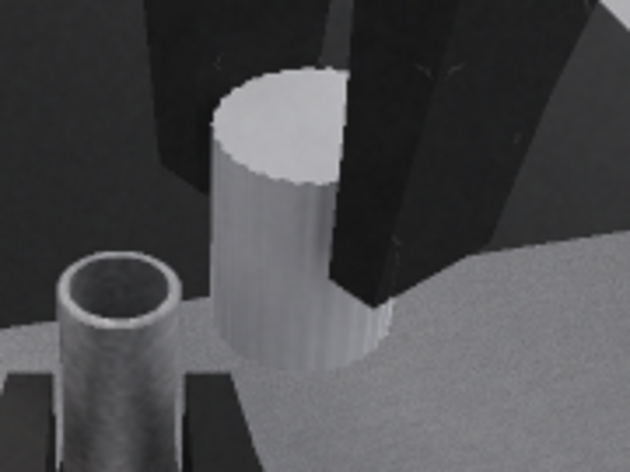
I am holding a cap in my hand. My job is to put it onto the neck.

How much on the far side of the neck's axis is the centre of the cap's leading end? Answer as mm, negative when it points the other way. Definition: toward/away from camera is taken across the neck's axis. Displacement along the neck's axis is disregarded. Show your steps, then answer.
Leading end at (299, 310), neck at (118, 287)
Gap along the axis ≈ 0.8 mm
Pushed straight on, it lands at (298, 318)
Its miss has a component of 20.9 px towards the camera
Scale that way ≈ 7.7 px/mm
Offset = 20.9 / 7.7 = 2.7 mm
Final answer: -2.7
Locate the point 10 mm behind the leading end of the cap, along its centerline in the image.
(307, 210)
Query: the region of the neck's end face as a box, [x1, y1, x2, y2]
[57, 250, 180, 326]
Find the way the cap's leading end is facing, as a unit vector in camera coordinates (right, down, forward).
[0.05, 0.68, 0.73]
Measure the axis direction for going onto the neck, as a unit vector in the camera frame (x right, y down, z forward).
[0.00, 0.70, 0.71]
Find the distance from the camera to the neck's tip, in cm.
10.8 cm
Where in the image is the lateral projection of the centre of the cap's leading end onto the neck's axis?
(118, 279)
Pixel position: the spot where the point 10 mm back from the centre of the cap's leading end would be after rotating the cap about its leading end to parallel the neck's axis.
(313, 207)
